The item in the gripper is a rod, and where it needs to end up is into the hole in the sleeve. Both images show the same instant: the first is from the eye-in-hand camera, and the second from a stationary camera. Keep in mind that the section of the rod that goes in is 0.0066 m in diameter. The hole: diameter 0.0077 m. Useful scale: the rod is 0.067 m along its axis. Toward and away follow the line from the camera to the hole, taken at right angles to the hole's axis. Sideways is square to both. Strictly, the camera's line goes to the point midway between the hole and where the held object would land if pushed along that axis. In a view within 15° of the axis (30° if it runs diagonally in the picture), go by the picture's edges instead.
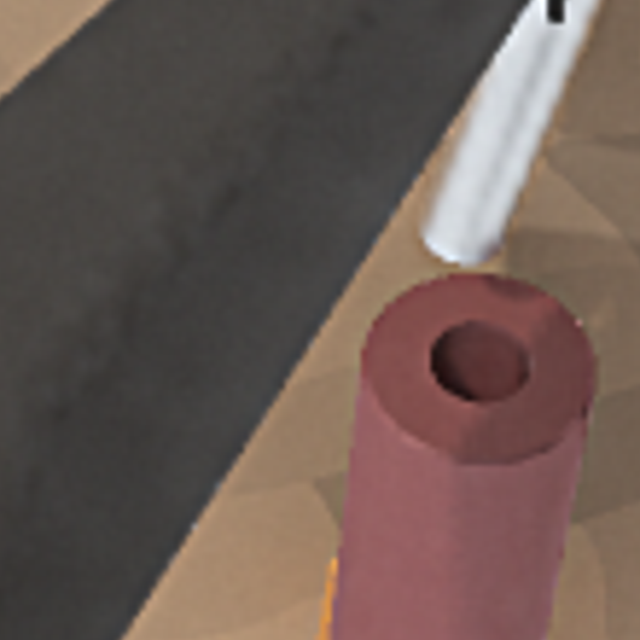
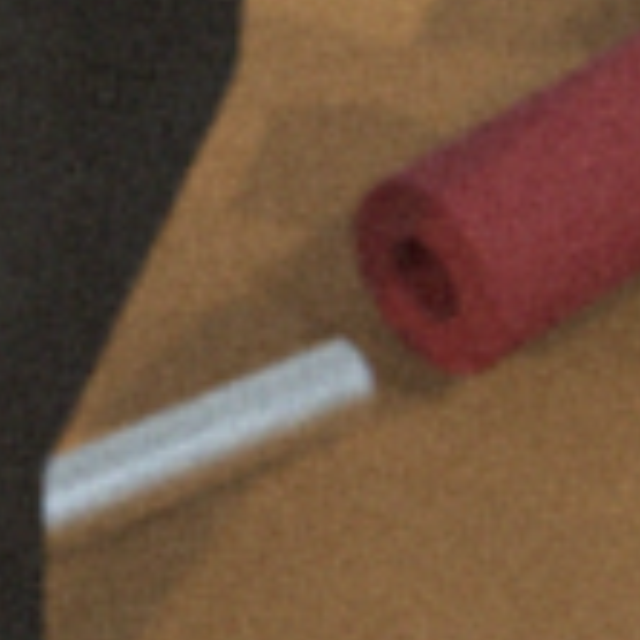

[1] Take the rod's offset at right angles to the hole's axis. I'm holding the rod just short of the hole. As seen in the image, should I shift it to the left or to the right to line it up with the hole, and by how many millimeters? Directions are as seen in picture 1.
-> To the right, 3 mm
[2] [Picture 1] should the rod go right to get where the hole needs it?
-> yes
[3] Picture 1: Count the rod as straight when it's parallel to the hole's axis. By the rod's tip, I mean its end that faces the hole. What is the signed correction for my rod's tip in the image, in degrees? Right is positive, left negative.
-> 10°
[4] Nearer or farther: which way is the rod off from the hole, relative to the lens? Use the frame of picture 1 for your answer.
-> Farther
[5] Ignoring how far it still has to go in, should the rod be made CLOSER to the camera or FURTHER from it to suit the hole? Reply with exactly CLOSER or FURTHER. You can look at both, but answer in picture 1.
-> CLOSER
